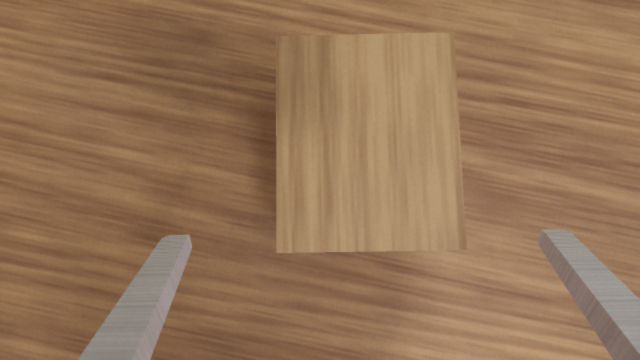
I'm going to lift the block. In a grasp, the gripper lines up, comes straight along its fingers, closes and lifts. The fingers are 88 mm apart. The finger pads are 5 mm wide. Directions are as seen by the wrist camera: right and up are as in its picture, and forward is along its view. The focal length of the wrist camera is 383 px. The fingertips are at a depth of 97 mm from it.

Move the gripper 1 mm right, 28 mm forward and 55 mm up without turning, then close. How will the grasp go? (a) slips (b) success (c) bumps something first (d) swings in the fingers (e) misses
b
